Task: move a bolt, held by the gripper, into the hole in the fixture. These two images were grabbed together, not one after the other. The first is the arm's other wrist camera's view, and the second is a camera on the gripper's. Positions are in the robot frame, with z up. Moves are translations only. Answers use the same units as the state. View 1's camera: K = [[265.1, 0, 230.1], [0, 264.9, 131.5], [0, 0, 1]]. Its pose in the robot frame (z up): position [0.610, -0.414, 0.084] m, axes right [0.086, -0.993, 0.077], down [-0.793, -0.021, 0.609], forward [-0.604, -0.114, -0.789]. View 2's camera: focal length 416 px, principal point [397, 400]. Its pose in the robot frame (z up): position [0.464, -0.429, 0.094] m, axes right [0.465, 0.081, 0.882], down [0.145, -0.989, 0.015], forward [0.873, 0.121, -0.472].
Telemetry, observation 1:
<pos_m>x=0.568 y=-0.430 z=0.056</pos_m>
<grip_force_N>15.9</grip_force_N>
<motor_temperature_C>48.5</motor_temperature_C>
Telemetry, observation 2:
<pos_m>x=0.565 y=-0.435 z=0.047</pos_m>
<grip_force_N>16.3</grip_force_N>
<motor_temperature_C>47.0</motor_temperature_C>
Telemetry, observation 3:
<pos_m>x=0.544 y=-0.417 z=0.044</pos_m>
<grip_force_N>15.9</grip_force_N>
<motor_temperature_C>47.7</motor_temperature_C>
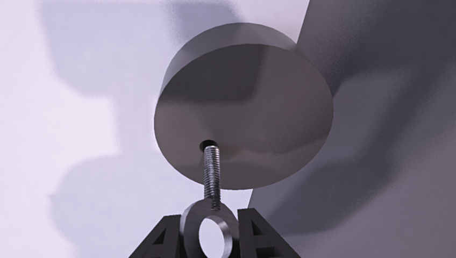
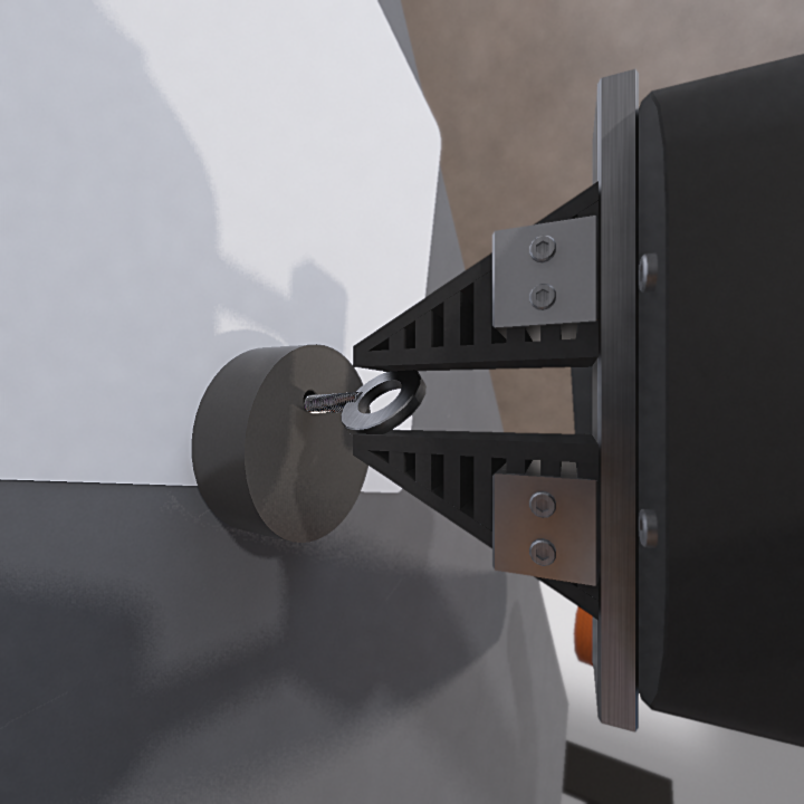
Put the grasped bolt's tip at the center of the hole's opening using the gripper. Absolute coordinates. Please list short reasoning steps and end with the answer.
Now at x=0.544 y=-0.417 z=0.044
Move by x=0.000 y=0.001 z=-0.001
x: 0.544 + 0.000 = 0.544
y: -0.417 + 0.001 = -0.416
z: 0.044 - 0.001 = 0.043
So: x=0.544 y=-0.416 z=0.043

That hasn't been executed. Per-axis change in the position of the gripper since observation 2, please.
x=-0.021 y=0.018 z=-0.003

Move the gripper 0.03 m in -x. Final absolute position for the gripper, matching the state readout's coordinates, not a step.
x=0.514 y=-0.417 z=0.044

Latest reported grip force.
15.9 N
